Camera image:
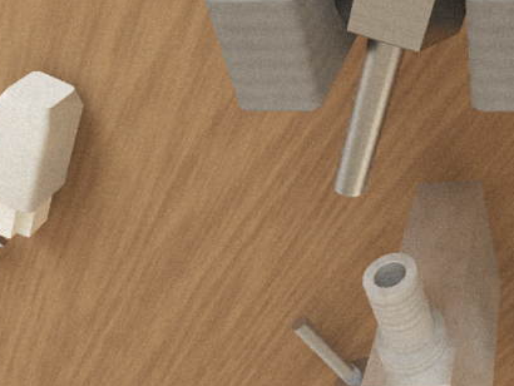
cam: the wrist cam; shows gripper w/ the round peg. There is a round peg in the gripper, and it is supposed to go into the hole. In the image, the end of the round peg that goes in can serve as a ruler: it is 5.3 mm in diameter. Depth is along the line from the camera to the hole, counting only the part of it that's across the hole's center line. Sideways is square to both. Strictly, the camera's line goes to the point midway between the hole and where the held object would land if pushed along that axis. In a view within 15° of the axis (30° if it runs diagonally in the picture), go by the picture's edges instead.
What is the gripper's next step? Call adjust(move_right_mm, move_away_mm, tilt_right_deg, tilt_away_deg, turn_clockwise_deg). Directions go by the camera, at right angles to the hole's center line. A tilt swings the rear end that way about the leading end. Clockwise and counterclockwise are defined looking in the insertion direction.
adjust(1.3, 1.1, -23, 14, 0)

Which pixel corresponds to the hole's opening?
(389, 273)

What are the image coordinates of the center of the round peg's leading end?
(349, 184)

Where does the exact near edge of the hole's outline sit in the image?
(393, 285)

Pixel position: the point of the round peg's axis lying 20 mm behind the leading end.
(375, 88)

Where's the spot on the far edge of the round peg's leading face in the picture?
(347, 172)

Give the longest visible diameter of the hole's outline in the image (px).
34 px

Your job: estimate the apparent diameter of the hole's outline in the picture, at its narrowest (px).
23 px

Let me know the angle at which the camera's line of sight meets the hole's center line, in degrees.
44 deg

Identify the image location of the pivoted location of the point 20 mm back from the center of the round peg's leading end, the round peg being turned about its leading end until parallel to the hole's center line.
(311, 78)

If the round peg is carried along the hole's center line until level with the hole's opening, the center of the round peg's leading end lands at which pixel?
(384, 280)
